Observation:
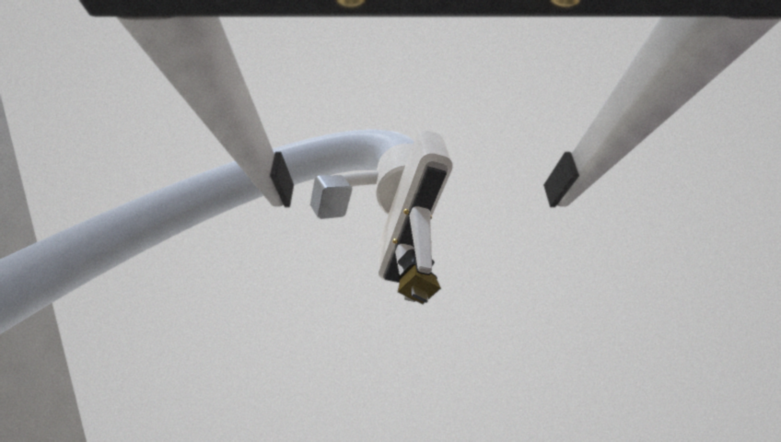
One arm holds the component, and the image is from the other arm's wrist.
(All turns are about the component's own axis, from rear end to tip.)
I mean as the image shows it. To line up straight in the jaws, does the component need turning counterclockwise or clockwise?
counterclockwise
